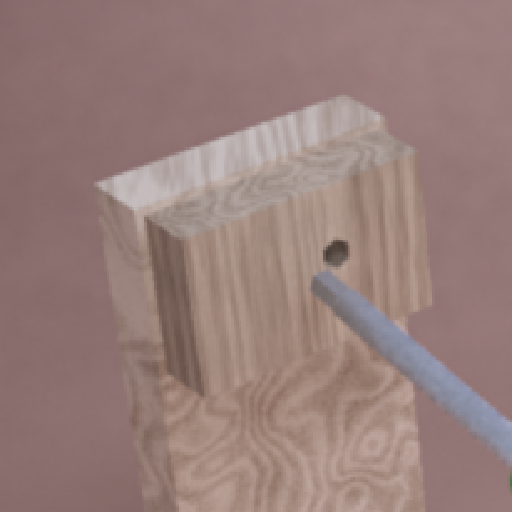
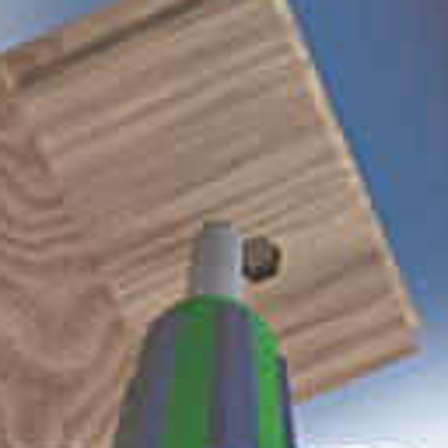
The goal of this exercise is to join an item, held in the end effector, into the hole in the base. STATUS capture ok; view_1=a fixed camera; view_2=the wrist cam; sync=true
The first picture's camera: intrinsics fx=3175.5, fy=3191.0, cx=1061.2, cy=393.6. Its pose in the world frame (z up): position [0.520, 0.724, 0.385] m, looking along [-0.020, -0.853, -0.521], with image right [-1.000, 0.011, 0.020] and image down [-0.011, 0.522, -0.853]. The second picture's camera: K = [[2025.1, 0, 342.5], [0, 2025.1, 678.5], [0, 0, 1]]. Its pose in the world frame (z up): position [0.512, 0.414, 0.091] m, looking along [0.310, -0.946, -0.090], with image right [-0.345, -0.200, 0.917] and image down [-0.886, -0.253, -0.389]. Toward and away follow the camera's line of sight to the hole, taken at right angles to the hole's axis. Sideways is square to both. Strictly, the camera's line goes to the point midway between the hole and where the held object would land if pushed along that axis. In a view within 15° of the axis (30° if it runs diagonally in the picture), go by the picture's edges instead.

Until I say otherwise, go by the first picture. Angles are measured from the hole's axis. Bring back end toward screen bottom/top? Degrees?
Toward screen top, 5°

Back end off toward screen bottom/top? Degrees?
Toward screen bottom, 5°

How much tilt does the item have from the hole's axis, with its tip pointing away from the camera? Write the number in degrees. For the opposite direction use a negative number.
+5

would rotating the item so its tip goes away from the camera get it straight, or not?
no

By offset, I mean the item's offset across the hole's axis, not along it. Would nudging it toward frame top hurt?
No

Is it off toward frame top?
No

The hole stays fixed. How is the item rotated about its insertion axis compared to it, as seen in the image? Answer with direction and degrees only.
clockwise 24 degrees
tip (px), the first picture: (322, 283)
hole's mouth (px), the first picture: (336, 254)
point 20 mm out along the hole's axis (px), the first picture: (395, 290)
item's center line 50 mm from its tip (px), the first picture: (446, 390)
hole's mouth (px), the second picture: (257, 259)
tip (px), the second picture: (217, 240)
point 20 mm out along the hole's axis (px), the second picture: (266, 300)
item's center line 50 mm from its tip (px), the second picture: (213, 303)
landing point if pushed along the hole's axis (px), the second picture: (216, 236)
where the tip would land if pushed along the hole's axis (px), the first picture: (316, 279)

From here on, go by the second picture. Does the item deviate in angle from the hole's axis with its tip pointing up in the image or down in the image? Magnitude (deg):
down, 6°

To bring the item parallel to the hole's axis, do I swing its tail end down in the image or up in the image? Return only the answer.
down

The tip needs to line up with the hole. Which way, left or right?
right

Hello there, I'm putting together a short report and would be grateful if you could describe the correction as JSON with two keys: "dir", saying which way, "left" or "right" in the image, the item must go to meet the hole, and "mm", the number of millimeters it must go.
{"dir": "right", "mm": 5}
